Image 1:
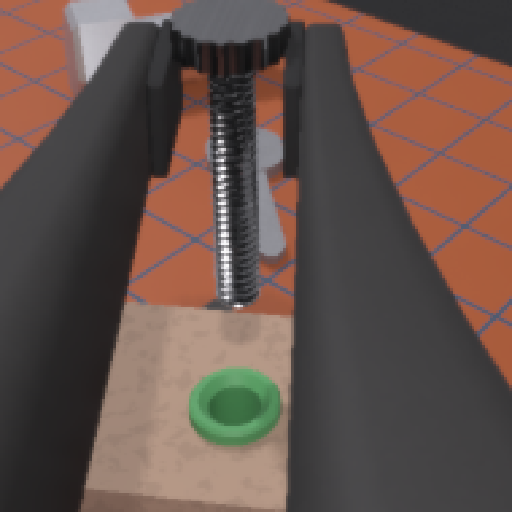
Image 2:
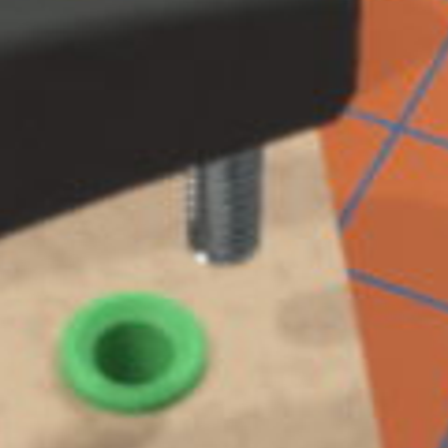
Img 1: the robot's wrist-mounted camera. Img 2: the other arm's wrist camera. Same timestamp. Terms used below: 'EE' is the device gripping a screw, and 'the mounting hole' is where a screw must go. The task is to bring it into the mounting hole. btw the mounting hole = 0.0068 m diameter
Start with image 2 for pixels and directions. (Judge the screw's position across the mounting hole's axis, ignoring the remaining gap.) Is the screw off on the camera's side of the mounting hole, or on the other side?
the other side
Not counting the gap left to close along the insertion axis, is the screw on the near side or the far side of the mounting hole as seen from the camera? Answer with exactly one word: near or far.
far
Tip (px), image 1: (238, 294)
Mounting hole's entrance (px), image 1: (234, 398)
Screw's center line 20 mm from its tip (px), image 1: (234, 164)
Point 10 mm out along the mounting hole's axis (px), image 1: (233, 335)
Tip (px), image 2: (223, 241)
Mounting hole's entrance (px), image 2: (132, 343)
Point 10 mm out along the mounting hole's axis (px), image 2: (131, 260)
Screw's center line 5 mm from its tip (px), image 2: (224, 197)
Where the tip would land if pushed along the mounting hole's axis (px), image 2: (222, 326)
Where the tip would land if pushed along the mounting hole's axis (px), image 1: (239, 357)
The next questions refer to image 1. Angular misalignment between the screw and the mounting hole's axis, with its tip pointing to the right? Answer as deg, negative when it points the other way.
0.4
